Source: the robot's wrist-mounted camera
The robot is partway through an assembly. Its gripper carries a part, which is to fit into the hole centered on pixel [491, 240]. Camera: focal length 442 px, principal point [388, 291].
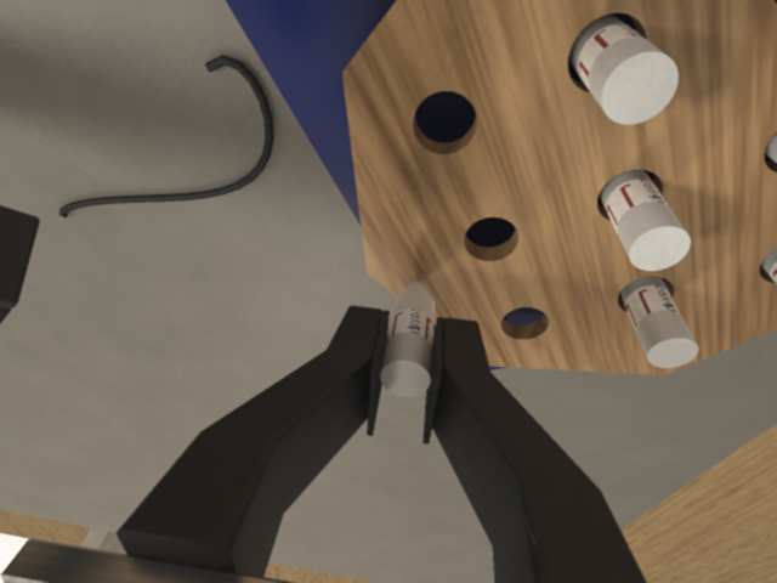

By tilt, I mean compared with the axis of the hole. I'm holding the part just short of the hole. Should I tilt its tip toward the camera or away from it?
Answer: Toward the camera.
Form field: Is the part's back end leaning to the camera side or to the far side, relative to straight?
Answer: The back end leans 8° to the camera side.
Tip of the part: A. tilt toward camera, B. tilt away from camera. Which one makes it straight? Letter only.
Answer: A
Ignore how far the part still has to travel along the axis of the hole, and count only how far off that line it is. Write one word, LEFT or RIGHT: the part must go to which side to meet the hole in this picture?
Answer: RIGHT
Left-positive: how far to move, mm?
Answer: -23.3 mm
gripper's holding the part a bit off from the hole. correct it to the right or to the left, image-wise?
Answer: to the right
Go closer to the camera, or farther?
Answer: Closer.
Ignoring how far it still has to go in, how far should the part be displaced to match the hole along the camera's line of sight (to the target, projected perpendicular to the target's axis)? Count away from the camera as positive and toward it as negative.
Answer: -17.2 mm
